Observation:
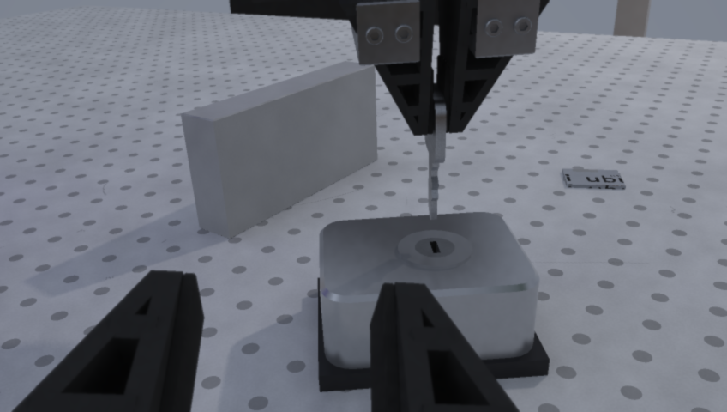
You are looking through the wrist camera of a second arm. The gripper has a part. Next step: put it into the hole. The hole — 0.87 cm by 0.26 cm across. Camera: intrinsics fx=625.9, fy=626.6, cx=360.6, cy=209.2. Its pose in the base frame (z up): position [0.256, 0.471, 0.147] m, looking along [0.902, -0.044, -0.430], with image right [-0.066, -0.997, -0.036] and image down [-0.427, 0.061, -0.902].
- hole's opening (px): (434, 247)
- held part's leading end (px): (433, 217)
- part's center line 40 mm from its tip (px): (434, 113)
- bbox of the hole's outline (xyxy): [429, 241, 440, 253]
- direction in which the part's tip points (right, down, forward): [0.05, 0.86, 0.51]
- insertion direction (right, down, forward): [0.04, 0.90, 0.43]
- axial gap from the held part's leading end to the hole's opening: 10.2 mm
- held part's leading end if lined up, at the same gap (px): (435, 222)
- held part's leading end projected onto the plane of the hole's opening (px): (432, 242)
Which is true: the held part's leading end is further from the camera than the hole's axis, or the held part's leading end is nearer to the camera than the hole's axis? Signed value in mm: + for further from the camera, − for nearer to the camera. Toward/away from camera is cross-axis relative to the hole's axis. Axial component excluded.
3.5
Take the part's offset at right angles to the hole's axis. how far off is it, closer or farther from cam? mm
farther, 3.5 mm
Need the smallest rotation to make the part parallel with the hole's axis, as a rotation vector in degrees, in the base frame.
[1, 5, 0]
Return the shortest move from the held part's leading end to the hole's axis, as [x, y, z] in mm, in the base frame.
[-3.5, -0.1, 0.0]
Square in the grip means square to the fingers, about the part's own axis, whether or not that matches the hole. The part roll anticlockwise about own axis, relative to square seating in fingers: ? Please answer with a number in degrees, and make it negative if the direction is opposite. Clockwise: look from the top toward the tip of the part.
0.0
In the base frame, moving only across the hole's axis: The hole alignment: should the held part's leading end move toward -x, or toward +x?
-x
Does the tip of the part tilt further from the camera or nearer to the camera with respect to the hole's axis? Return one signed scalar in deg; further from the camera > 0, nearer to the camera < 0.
5.4
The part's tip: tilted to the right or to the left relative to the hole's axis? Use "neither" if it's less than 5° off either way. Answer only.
neither
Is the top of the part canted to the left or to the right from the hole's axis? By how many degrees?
0.0°
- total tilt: 5.4°
